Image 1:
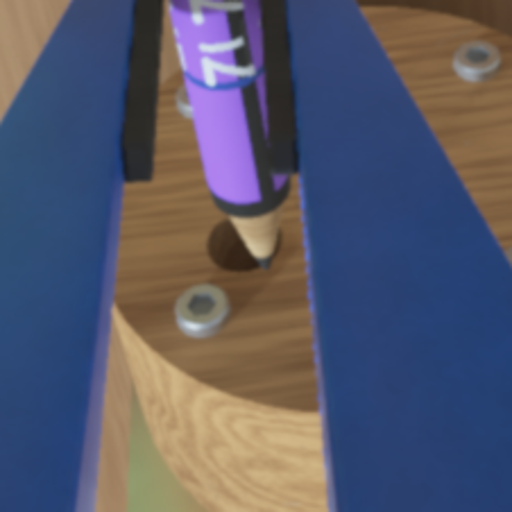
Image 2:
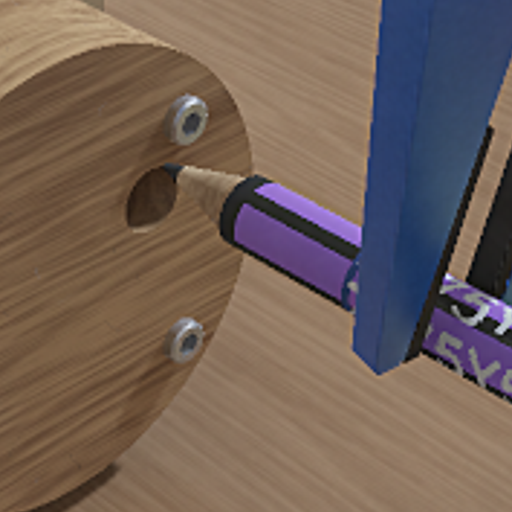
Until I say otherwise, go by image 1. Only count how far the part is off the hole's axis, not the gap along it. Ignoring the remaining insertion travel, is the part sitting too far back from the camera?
No.

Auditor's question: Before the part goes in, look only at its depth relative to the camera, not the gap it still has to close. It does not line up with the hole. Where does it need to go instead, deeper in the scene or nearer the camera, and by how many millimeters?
Deeper in the scene, 9.9 mm

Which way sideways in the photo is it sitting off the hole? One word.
right

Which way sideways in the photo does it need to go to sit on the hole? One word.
left

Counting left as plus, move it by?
2.1 mm
